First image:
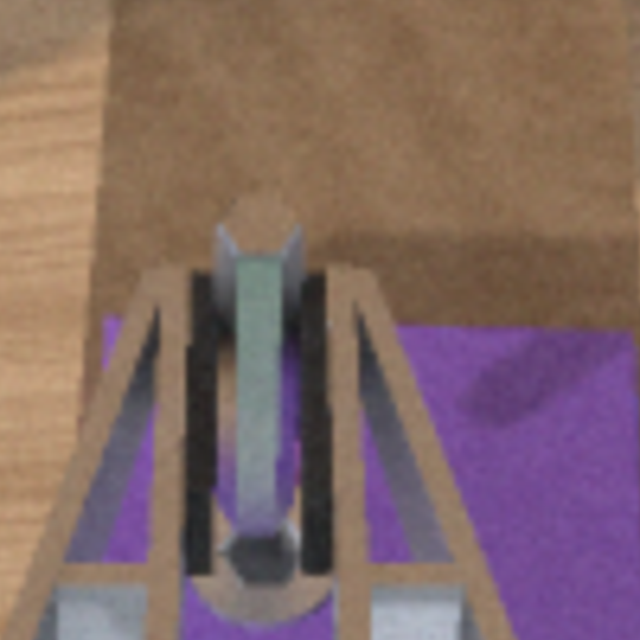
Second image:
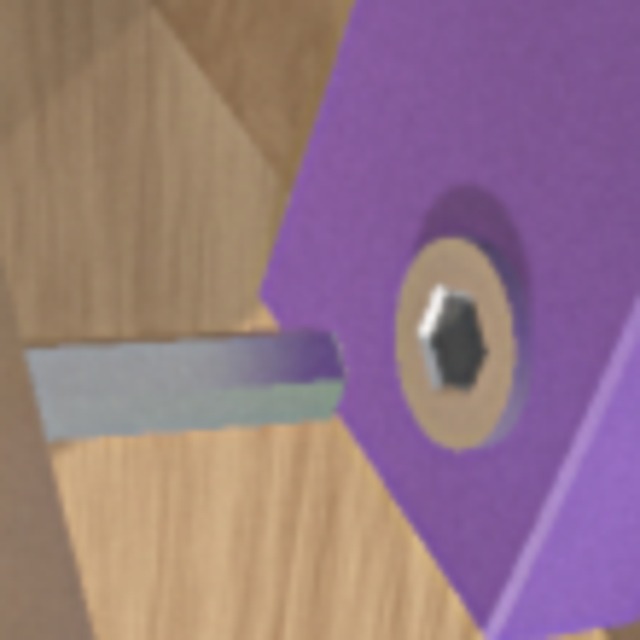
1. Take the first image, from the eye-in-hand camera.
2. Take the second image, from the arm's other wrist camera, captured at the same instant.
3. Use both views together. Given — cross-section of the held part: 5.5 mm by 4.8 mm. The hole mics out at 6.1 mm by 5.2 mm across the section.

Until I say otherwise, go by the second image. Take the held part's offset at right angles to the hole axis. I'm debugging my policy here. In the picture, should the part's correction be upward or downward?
Upward

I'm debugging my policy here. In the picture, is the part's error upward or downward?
Downward
